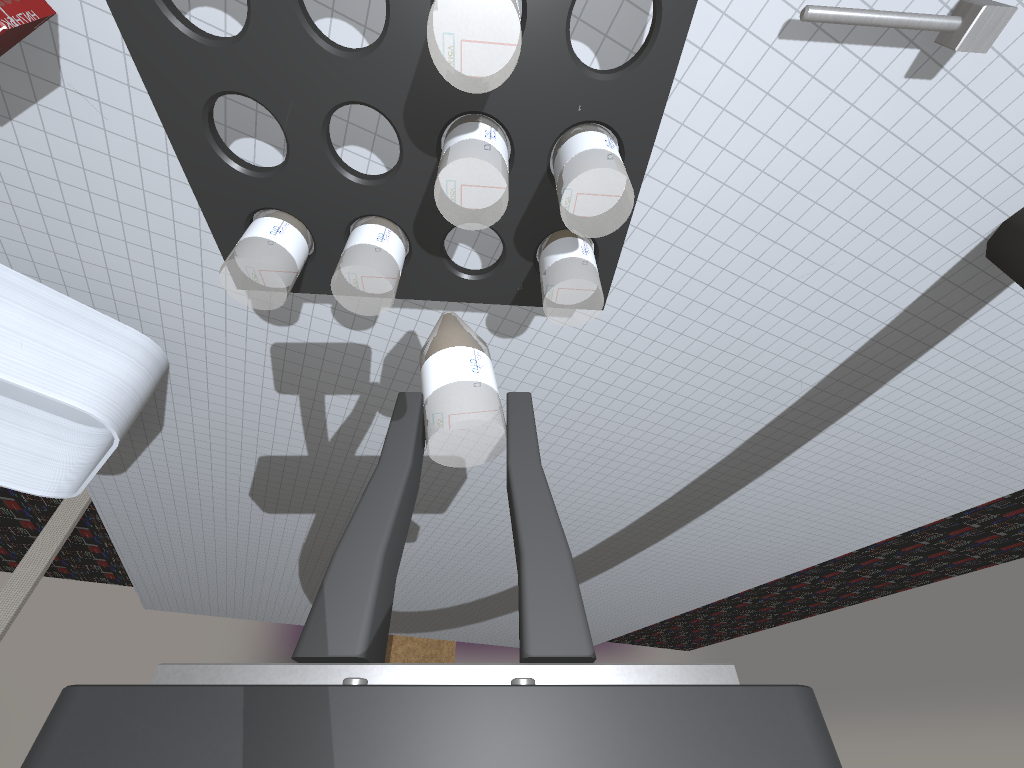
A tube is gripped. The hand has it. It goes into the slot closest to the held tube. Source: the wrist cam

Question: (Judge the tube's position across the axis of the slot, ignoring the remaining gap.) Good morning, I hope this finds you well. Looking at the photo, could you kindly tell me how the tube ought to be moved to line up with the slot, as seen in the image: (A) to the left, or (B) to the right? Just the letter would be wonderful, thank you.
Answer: B
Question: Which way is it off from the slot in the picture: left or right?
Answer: Left
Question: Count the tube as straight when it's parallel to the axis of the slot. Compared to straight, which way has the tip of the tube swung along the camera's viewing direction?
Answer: Away from the camera
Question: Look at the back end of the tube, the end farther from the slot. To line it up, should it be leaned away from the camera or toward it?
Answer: Away
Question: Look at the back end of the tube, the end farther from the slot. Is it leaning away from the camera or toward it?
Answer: Toward it
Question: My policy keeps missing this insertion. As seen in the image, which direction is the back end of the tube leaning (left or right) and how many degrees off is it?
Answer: Right, 10.1 degrees
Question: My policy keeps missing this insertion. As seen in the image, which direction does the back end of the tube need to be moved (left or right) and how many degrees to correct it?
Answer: Left, 10.1 degrees
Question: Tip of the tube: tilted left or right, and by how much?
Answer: Left by 10.1°
